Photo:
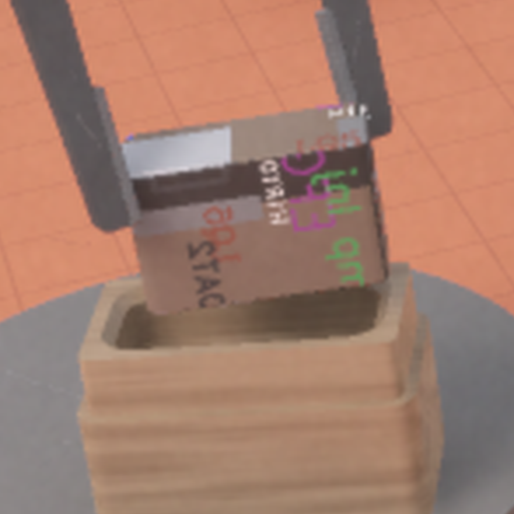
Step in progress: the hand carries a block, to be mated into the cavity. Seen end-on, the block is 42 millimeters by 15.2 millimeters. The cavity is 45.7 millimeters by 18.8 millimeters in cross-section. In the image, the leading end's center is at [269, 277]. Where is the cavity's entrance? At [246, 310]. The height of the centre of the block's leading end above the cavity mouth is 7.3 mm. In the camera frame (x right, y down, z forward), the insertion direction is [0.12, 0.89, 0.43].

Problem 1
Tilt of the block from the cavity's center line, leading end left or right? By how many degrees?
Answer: Right, 1 degree
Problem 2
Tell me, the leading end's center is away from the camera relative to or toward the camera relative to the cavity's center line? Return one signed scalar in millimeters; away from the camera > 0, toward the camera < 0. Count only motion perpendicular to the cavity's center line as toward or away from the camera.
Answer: -3.3
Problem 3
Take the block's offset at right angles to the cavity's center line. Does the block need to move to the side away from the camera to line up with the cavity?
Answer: Yes
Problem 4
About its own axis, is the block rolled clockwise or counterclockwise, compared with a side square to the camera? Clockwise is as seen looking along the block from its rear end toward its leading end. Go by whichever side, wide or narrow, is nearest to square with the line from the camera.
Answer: Clockwise
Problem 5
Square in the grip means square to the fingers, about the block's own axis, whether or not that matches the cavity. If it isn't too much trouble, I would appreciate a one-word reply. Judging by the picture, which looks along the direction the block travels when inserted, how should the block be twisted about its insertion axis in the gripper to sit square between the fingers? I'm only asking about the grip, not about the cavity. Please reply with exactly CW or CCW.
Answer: CCW
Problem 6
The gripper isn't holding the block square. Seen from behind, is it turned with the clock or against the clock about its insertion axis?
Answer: It's turned with the clock.
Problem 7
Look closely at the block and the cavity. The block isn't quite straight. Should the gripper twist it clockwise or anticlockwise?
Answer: clockwise
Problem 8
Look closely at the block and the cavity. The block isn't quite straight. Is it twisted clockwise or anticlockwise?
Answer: anticlockwise
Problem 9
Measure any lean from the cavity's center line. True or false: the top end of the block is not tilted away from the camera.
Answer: True
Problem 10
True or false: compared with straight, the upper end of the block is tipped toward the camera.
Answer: True
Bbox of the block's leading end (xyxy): [150, 239, 389, 316]
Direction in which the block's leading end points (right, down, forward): [0.13, 0.87, 0.47]
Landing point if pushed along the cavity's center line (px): [275, 314]
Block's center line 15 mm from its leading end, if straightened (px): [256, 200]
